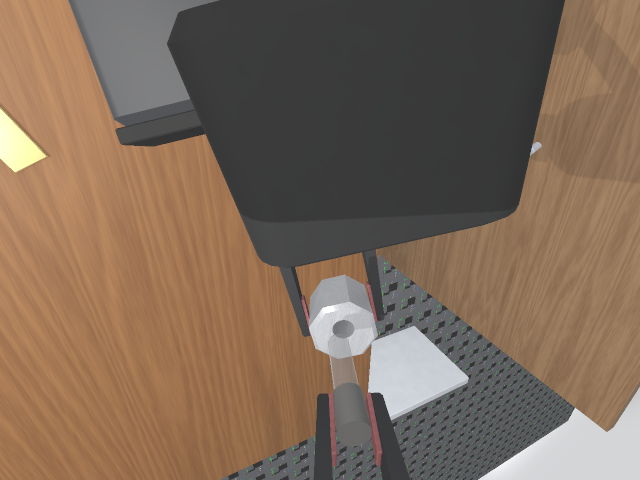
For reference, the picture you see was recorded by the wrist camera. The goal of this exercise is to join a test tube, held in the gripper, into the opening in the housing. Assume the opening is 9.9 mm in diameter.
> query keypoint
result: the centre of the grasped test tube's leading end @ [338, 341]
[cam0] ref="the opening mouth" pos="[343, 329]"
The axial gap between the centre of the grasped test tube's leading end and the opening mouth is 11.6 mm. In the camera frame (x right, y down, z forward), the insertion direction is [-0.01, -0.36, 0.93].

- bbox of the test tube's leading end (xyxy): [328, 333, 347, 349]
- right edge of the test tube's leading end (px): [347, 340]
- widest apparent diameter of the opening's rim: 22 px
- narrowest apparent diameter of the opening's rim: 18 px
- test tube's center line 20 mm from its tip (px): [344, 379]
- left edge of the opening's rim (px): [332, 330]
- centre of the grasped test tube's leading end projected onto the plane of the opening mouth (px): [336, 324]
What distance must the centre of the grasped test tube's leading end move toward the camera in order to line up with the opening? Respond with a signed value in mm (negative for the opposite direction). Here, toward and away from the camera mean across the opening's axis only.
-3
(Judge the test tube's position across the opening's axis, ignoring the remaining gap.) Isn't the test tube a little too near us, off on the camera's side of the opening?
Yes
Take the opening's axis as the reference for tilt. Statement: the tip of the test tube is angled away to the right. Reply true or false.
false
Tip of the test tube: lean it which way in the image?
Right
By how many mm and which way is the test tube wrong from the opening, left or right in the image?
3 mm left
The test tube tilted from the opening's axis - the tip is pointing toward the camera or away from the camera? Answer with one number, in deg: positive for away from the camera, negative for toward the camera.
0
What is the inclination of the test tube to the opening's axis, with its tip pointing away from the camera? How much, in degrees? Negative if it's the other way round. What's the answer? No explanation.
0
